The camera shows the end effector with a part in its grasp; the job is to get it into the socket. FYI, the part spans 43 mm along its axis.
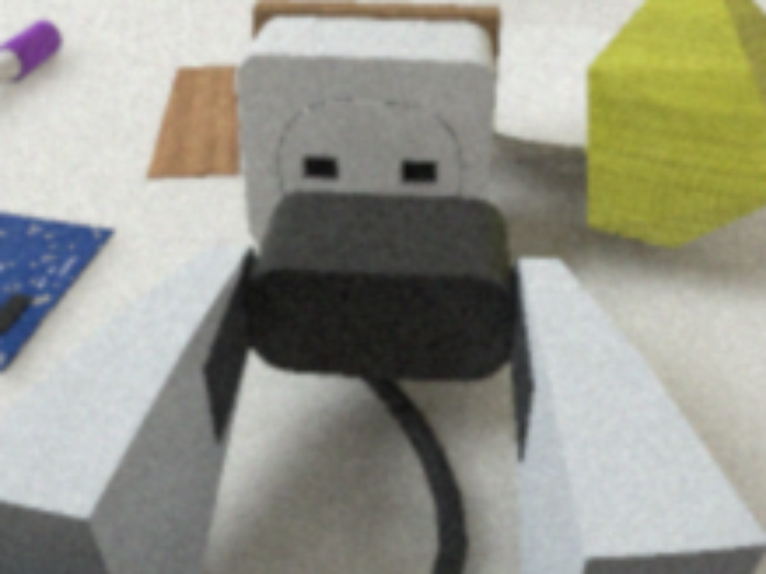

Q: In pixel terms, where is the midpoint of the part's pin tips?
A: (393, 200)
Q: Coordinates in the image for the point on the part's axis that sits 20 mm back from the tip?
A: (387, 252)
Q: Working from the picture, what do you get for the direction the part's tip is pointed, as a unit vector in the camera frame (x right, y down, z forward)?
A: [0.03, -0.37, 0.93]
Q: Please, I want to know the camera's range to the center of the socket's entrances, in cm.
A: 17.8 cm
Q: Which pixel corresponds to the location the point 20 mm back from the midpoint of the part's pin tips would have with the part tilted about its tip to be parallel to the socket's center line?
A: (387, 251)
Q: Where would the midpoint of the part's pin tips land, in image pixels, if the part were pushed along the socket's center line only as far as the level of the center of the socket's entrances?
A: (396, 177)
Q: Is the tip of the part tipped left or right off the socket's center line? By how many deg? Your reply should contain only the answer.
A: left, 0.1°
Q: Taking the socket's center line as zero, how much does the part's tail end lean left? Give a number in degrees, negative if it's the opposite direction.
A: -0.1
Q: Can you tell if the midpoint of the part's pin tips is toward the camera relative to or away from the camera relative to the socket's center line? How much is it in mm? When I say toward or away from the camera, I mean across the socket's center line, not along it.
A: away, 1 mm
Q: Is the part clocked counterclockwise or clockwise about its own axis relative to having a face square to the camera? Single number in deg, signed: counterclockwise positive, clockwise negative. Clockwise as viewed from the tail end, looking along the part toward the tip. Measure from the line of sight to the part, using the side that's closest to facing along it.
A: 5.1
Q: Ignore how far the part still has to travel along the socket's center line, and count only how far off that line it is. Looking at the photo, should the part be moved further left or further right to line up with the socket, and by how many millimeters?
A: Further left, 6 mm
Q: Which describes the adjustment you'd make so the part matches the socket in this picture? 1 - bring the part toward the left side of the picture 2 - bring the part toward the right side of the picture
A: 1
